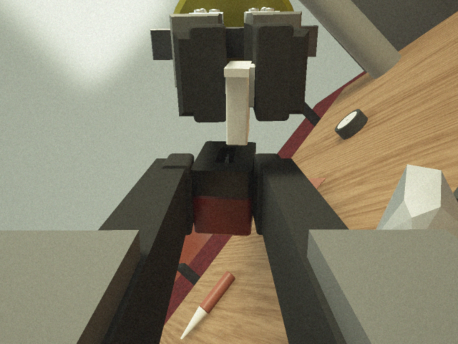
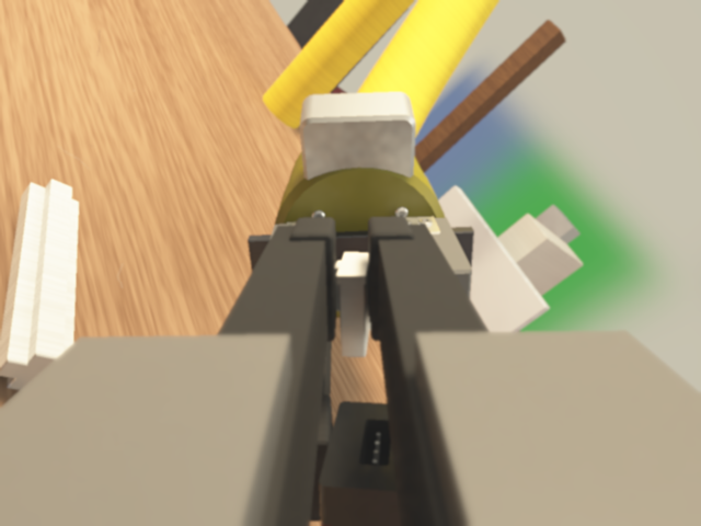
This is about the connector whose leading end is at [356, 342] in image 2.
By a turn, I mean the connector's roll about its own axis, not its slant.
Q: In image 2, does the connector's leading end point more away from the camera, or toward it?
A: Away

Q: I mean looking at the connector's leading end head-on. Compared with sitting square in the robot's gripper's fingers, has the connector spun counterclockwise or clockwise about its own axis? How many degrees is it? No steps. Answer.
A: Counterclockwise, 5°
